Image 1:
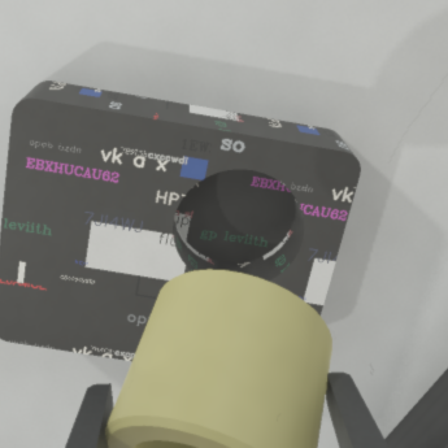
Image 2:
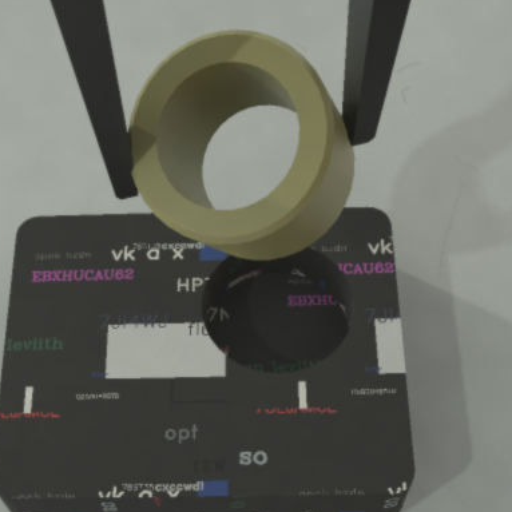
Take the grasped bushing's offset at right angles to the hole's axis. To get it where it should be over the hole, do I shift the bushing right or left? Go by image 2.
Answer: right
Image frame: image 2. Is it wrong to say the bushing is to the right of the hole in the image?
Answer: Yes
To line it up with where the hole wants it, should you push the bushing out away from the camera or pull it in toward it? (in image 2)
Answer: Pull in
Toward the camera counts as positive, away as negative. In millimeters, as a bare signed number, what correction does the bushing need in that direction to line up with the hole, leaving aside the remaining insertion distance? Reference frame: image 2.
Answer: 2
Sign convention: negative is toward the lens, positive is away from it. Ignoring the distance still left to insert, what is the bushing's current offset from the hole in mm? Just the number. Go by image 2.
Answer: 2
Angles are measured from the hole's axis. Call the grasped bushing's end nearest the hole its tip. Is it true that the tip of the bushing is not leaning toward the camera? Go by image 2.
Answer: Yes
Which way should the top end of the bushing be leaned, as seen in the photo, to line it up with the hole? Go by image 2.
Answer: Right
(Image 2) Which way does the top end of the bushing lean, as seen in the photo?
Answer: Left
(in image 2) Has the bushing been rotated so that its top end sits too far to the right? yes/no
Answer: no
